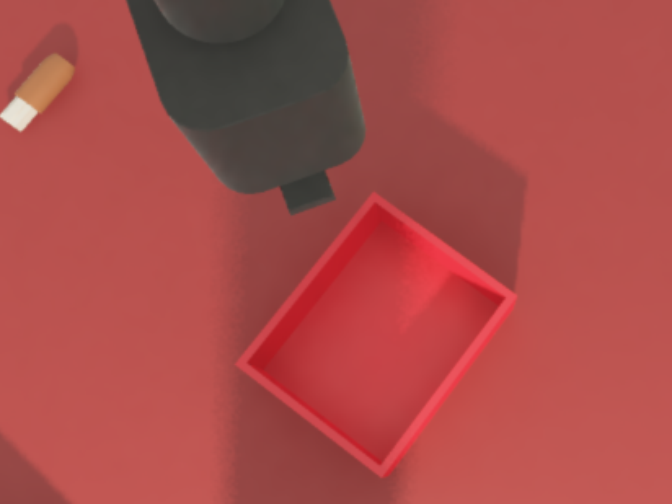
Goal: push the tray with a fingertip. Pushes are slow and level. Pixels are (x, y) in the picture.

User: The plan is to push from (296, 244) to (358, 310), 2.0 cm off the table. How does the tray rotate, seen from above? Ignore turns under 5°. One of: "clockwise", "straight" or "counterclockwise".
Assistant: straight
